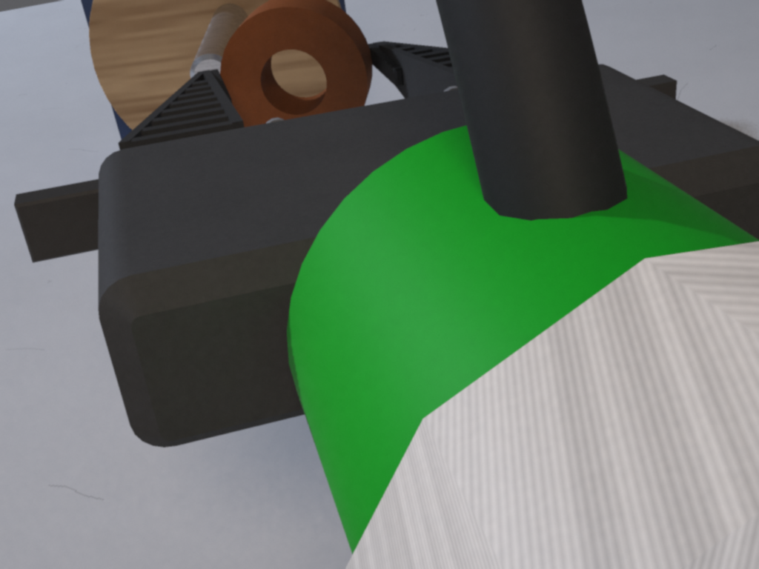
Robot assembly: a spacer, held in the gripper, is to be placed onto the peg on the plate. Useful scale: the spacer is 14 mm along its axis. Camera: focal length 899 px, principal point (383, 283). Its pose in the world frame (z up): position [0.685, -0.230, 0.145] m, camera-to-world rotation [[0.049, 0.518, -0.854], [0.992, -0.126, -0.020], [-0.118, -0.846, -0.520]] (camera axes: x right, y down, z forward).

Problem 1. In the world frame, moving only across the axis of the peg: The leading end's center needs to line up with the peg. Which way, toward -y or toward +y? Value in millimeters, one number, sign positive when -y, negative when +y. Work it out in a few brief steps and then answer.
Move to the right ≈ -24.8 mm, along [0.00, 0.91, -0.40]
Move further from the camera ≈ 24.0 mm, along [0.00, -0.40, -0.91]
y: -24.8 × 0.91 + 24.0 × -0.4 = -32.2 mm
=> 32.2

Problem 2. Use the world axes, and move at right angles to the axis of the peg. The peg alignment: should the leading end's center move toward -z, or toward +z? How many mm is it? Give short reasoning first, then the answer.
Move to the right ≈ -24.8 mm, along [0.00, 0.91, -0.40]
Move further from the camera ≈ 24.0 mm, along [0.00, -0.40, -0.91]
z: -24.8 × -0.4 + 24.0 × -0.91 = -11.9 mm
=> -z, 11.9 mm

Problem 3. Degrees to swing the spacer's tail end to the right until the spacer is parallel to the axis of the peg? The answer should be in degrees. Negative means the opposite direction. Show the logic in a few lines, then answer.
Leading end at (302, 66)
10 mm back along its center line: (296, 77)
If it were straight, that would be at (301, 78)
The difference has a component of 5.1 px to the left
At about 3.85 px/mm, that's 5.1 / 3.85 = 1.3 mm
Its tail end leans asin(1.3 / 10) = 7° that way, so its leading end points to the right
=> 7

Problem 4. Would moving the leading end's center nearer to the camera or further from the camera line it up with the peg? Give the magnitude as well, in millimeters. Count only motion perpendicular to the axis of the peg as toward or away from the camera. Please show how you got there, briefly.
Leading end at (302, 66), peg at (211, 76)
Gap along the axis ≈ 40.6 mm
Pushed straight on, it lands at (306, 25)
Its miss has a component of 74.4 px nearer to the camera
Scale that way ≈ 3.1 px/mm
Offset = 74.4 / 3.1 = 24.0 mm
=> Further, 24.0 mm

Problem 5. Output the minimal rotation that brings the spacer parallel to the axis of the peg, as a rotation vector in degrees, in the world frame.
[0, 2, 7]

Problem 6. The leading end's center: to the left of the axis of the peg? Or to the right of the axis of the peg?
Right

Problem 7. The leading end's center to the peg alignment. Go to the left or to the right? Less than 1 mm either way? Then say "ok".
Left

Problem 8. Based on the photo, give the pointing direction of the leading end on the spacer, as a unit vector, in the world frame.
[-0.99, 0.13, -0.04]

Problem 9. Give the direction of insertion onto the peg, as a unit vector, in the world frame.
[-1.00, 0.00, 0.00]
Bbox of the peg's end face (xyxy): [194, 59, 228, 93]
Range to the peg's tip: 29.9 cm
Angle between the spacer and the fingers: 21°
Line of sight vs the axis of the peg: 20°
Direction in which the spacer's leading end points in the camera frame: [0.08, -0.50, 0.86]
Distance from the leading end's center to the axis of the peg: 34.5 mm
